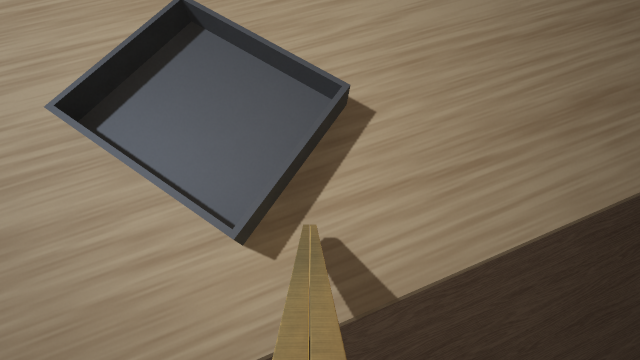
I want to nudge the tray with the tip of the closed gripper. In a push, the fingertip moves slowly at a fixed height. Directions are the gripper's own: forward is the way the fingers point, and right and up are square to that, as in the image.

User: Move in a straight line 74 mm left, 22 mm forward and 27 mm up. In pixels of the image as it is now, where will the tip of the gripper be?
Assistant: [187, 176]

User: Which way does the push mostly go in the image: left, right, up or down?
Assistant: left

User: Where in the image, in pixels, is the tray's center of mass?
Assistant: [210, 110]

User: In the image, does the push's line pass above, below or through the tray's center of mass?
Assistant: Below it

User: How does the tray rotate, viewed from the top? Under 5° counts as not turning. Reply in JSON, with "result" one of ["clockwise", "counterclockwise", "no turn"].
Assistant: {"result": "clockwise"}

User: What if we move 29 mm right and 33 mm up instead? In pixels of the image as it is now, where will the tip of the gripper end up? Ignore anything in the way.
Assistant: [363, 179]

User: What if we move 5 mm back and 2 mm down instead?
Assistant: [309, 241]

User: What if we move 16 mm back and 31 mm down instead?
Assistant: [309, 297]

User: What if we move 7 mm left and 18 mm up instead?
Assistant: [297, 205]
